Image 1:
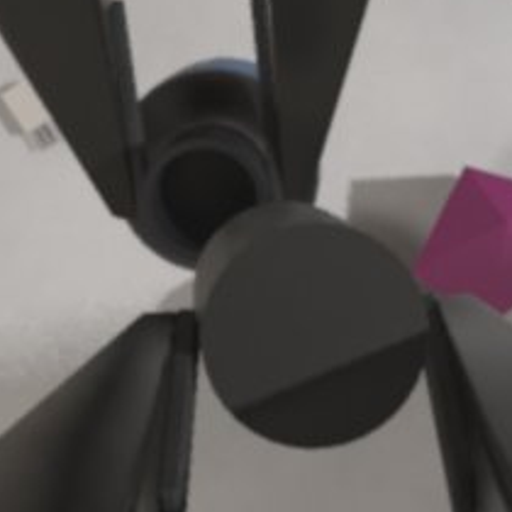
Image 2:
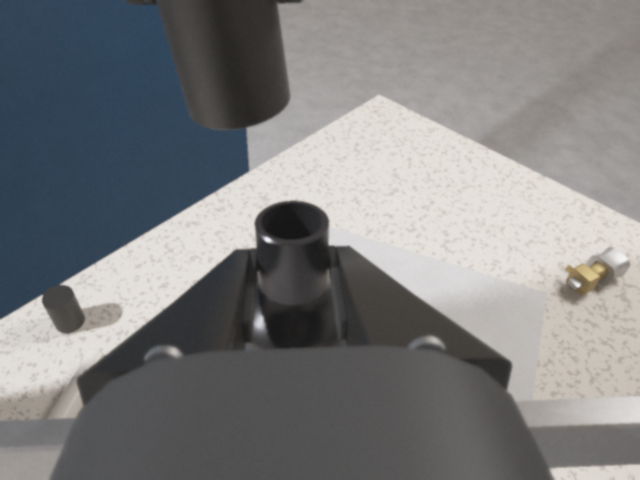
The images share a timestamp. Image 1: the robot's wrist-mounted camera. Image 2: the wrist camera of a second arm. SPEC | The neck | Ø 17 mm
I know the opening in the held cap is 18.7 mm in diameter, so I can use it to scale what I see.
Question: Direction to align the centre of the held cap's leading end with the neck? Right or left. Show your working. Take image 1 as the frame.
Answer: Leading end at [285, 294], neck at [204, 200]
Gap along the axis ≈ 24.7 mm
Pushed straight on, it lands at [286, 253]
Its miss has a component of 81.0 px right
Scale that way ≈ 7.6 px/mm
Offset = 81.0 / 7.6 = 10.7 mm
Answer: left
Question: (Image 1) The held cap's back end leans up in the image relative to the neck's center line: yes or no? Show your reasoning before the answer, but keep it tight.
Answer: Leading end at [285, 294]
20 mm back along its center line: [304, 321]
If it were straight, that would be at [285, 338]
The difference has a component of 16.4 px up in the image
At about 9.78 px/mm, that's 16.4 / 9.78 = 1.7 mm
Its back end leans asin(1.7 / 20) = 5° that way, so its leading end points down in the image
Answer: yes
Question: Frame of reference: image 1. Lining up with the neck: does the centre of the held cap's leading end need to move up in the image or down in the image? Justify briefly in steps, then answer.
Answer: Leading end at [285, 294], neck at [204, 200]
Gap along the axis ≈ 24.7 mm
Pushed straight on, it lands at [286, 253]
Its miss has a component of 52.6 px down in the image
Scale that way ≈ 7.48 px/mm
Offset = 52.6 / 7.48 = 7.0 mm
Answer: up
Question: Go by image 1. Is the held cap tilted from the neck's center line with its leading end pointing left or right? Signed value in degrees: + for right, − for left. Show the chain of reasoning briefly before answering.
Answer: Leading end at [285, 294]
20 mm back along its center line: [304, 321]
If it were straight, that would be at [285, 338]
The difference has a component of 19.7 px right
At about 10.09 px/mm, that's 19.7 / 10.09 = 2.0 mm
Its back end leans asin(2.0 / 20) = 6° that way, so its leading end points left
Answer: -6
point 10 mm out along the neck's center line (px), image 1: [199, 213]
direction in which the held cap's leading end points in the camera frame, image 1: [-0.13, -0.13, 0.98]
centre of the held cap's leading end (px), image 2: [239, 102]
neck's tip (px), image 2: [291, 220]
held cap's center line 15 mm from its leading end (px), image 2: [224, 31]
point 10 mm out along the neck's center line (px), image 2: [290, 182]
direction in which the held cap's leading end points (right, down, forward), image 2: [0.11, 0.72, 0.68]
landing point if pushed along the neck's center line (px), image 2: [248, 201]
